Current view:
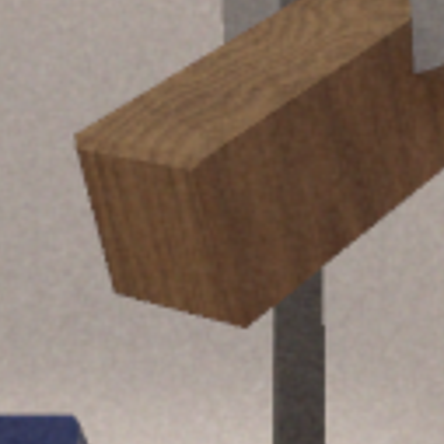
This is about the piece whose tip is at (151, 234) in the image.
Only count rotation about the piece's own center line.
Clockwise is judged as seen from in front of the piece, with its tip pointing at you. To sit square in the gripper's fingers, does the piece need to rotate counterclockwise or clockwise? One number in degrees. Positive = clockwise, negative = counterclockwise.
-20
